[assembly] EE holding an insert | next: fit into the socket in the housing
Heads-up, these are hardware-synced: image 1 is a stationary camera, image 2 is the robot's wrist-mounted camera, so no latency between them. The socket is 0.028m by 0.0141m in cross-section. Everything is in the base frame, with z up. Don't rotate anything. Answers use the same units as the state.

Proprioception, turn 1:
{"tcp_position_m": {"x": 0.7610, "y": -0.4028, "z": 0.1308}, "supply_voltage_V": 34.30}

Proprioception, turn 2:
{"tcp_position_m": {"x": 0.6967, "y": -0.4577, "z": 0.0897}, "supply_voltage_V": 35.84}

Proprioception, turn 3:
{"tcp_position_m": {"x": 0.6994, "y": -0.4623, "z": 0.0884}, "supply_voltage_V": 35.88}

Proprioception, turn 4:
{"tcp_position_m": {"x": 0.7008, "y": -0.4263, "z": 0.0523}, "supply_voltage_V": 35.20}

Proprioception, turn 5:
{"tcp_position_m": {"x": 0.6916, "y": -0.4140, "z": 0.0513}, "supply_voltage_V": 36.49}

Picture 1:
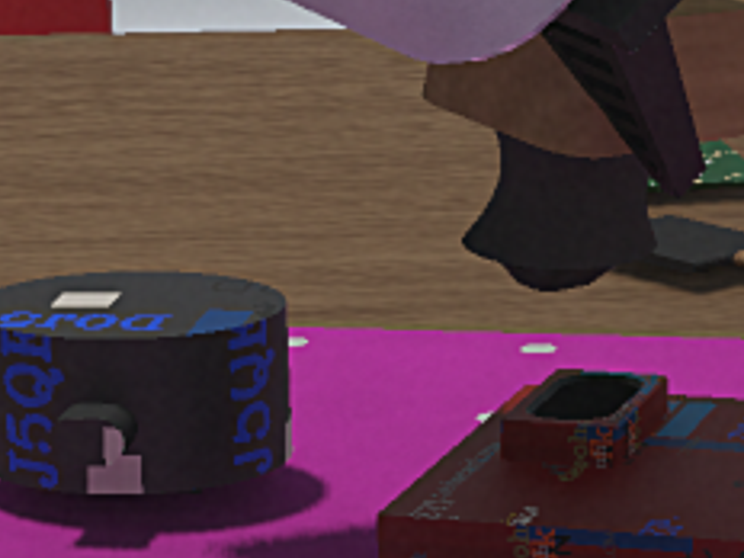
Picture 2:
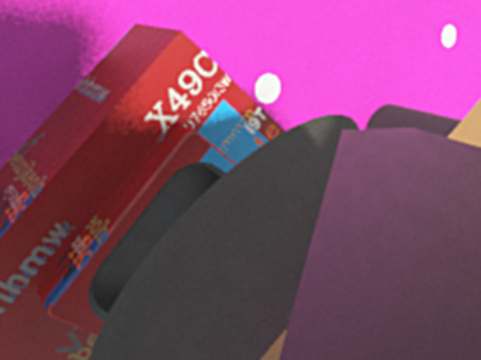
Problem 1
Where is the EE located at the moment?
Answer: {"x": 0.6916, "y": -0.4140, "z": 0.0513}
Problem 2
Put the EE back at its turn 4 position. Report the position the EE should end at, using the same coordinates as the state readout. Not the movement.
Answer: {"x": 0.7008, "y": -0.4263, "z": 0.0523}
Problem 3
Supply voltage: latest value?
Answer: 36.49 V
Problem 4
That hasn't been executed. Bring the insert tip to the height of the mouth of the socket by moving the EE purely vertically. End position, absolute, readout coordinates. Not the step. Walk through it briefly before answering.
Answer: Now at {"x": 0.6916, "y": -0.4140, "z": 0.0513}
Move by {"x": 0.0000, "y": 0.0000, "z": -0.0182}
x: 0.6916 + 0.0000 = 0.6916
y: -0.4140 + 0.0000 = -0.4140
z: 0.0513 - 0.0182 = 0.0331
Answer: {"x": 0.6916, "y": -0.4140, "z": 0.0331}
